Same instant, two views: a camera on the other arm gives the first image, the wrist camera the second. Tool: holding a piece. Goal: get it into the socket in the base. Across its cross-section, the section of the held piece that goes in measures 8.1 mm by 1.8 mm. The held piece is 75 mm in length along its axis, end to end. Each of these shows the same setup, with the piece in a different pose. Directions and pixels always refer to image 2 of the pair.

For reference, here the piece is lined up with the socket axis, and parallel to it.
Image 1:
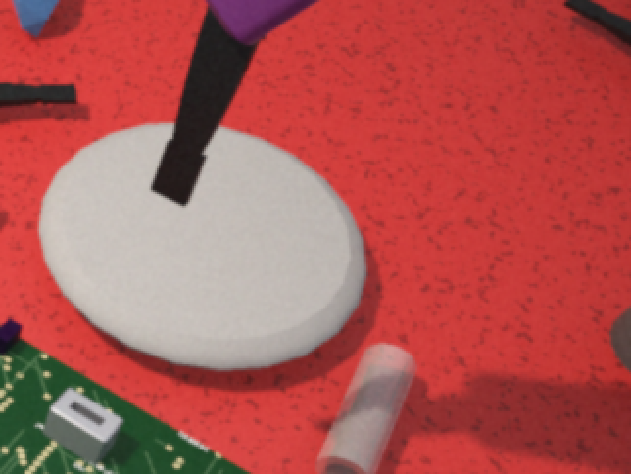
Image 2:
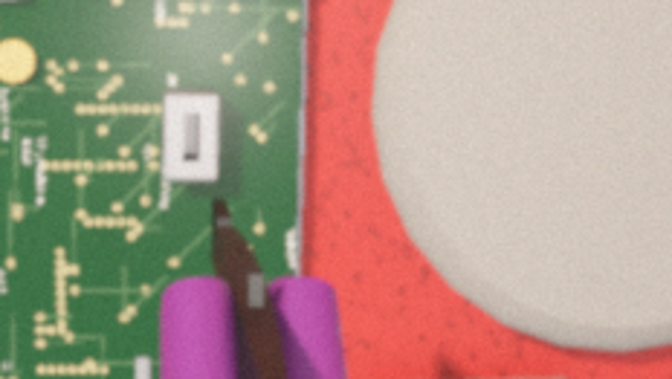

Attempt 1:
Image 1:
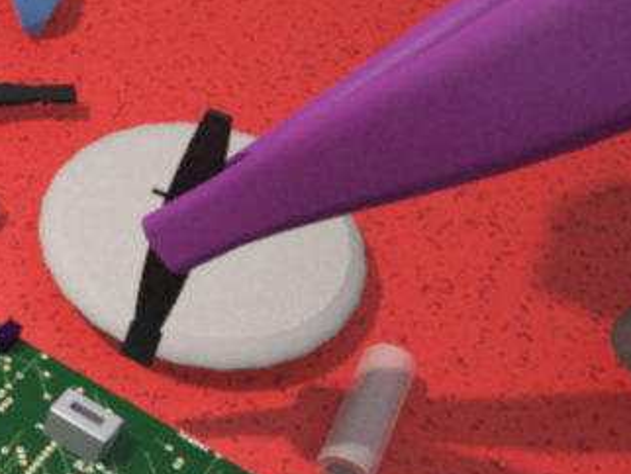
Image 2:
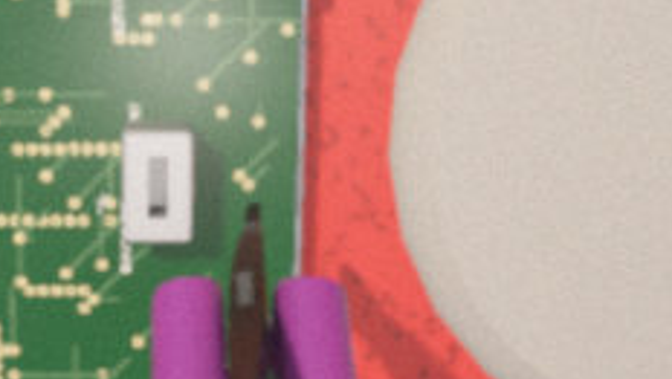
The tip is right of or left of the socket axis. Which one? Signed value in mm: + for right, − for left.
12.8
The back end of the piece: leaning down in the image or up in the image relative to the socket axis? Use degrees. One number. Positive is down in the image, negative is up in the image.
-1
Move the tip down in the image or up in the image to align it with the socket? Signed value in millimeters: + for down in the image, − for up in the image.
-3.4
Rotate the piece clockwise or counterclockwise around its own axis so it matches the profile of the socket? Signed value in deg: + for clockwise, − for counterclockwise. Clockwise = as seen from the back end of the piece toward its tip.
5
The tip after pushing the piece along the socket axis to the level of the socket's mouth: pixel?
(246, 210)
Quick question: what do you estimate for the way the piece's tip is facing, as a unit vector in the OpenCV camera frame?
[0.11, -0.22, 0.97]
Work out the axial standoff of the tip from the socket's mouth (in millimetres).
12.3

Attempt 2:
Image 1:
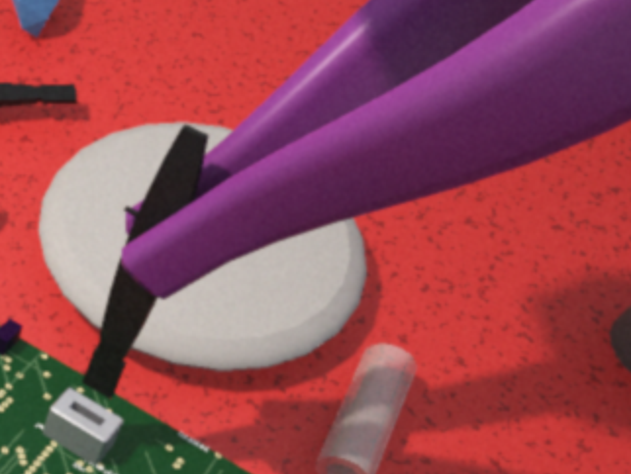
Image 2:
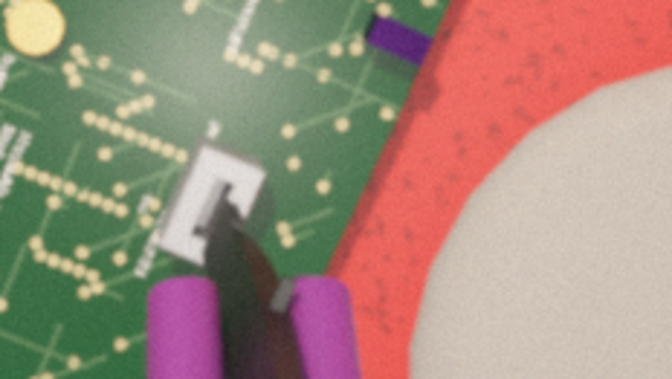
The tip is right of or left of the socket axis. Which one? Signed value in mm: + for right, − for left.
0.4
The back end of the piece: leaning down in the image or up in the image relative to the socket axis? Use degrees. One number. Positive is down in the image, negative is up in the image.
0
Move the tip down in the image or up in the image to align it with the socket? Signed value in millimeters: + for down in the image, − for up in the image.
-0.4
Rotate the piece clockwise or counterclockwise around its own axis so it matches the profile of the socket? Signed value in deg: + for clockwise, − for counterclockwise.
0
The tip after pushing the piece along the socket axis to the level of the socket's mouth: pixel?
(214, 212)
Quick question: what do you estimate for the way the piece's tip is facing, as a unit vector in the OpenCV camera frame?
[0.00, -0.23, 0.97]
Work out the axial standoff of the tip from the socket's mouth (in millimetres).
8.8

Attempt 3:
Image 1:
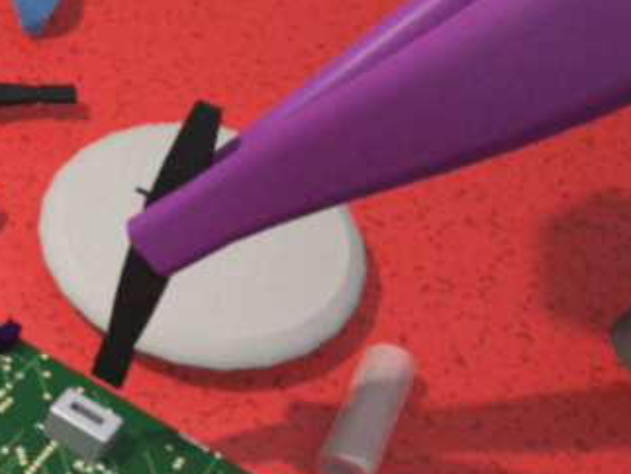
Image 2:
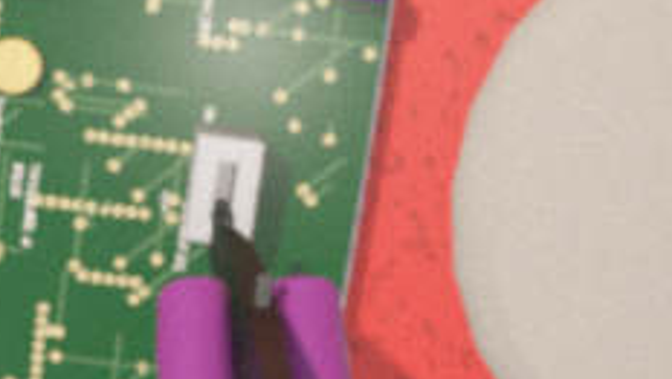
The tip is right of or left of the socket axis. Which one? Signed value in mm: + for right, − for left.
-1.3
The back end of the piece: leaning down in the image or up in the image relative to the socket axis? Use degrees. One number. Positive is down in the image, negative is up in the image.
-1
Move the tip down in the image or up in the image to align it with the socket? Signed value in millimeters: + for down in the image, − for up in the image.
-1.6
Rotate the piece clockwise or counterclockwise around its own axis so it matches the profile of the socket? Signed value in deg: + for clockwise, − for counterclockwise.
1
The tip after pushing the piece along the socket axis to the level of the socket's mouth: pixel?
(214, 202)
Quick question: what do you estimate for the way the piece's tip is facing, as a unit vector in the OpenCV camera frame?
[0.00, -0.23, 0.97]
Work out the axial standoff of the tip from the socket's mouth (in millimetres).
14.3

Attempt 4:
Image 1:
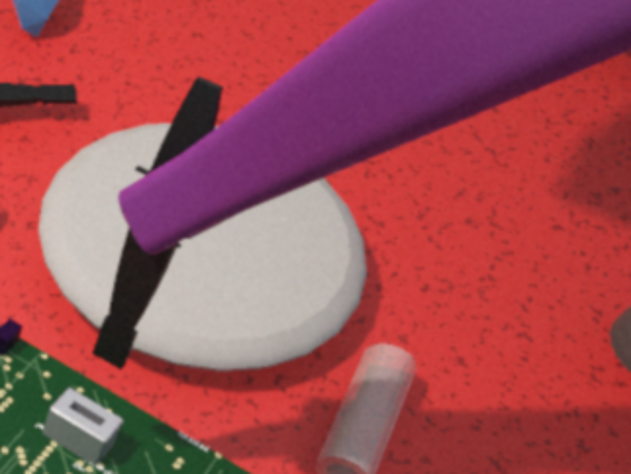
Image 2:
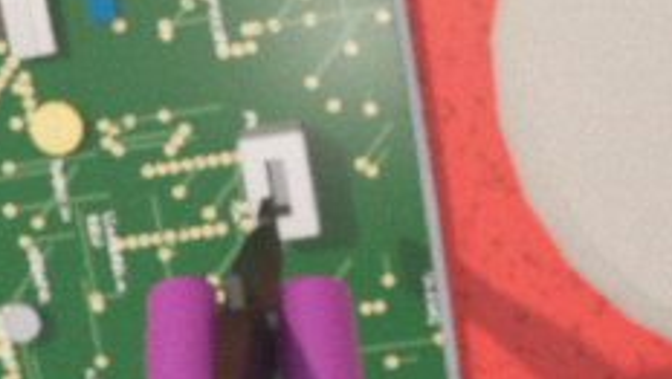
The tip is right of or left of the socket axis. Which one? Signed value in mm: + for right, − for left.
-0.1
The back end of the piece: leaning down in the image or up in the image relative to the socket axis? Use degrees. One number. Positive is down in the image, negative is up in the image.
0
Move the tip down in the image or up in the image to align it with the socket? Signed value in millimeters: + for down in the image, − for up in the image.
-0.3
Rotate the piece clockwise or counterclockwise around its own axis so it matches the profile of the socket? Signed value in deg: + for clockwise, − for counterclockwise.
0
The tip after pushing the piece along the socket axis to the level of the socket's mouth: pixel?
(278, 190)
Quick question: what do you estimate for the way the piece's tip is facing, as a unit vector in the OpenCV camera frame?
[0.16, -0.24, 0.96]
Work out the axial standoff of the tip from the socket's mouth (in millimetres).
19.5
